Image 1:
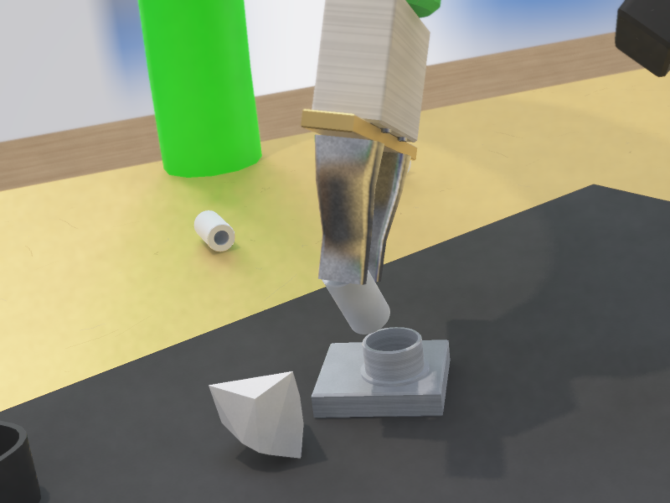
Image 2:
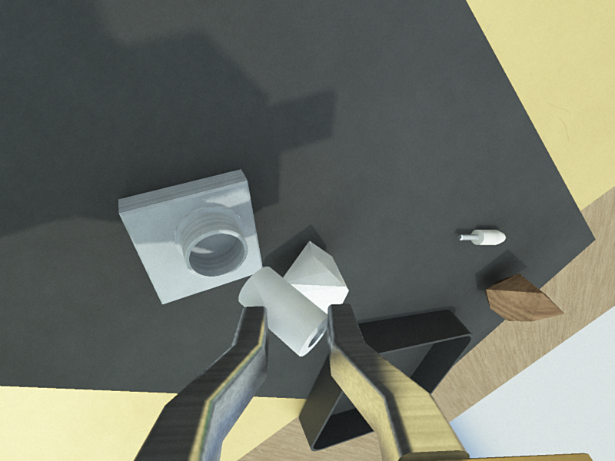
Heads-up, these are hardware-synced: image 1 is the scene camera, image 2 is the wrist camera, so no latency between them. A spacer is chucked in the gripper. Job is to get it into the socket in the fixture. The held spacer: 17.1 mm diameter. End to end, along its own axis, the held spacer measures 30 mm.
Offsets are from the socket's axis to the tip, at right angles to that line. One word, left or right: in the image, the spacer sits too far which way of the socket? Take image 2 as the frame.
right
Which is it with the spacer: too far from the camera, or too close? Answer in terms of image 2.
Too far from the camera, 7.2 mm.
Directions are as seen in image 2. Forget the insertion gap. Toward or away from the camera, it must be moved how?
Toward the camera
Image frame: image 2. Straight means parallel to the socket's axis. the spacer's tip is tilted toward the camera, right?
yes
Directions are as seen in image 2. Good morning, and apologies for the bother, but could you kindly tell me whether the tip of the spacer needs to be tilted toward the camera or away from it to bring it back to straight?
Away
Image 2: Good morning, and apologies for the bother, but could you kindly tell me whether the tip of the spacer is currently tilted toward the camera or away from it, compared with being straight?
Toward
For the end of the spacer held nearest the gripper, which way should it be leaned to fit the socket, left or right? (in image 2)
left
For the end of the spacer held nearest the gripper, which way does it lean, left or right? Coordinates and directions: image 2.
right
